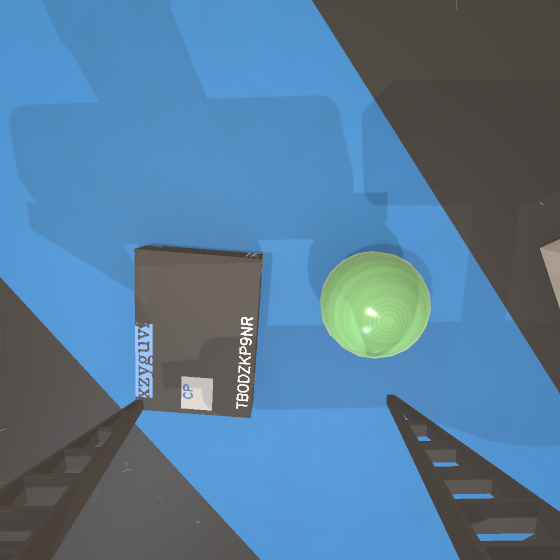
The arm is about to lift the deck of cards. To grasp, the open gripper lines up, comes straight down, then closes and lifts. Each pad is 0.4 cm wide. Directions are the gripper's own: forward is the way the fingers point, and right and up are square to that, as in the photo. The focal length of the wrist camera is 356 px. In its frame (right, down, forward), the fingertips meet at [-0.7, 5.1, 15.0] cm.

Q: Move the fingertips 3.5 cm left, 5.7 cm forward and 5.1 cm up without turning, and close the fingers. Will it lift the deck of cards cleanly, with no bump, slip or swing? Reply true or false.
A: true

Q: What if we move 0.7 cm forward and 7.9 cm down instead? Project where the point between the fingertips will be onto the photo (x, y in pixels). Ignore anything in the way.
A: [271, 539]

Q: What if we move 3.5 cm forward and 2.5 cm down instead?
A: [269, 408]

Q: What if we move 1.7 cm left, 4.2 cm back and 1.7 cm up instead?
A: [197, 428]
